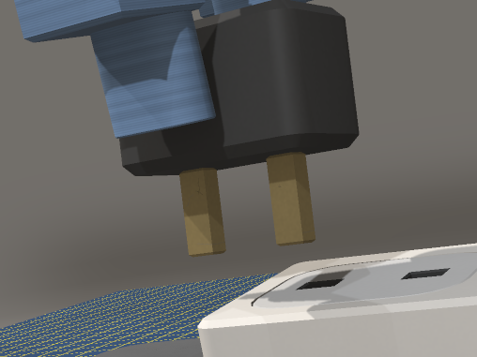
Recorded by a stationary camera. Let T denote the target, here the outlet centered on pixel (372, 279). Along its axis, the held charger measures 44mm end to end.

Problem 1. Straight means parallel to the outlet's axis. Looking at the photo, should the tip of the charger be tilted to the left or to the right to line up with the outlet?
To the right.
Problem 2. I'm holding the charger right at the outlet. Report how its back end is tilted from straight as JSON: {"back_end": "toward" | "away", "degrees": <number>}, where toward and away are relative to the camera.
{"back_end": "away", "degrees": 9}
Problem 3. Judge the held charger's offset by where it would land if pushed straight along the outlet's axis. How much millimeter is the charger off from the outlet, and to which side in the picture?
22.0 mm to the left
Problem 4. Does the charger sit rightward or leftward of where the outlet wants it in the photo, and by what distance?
Leftward, 22.0 mm
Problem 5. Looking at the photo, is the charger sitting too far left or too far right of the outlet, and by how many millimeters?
Too far left, 22.0 mm
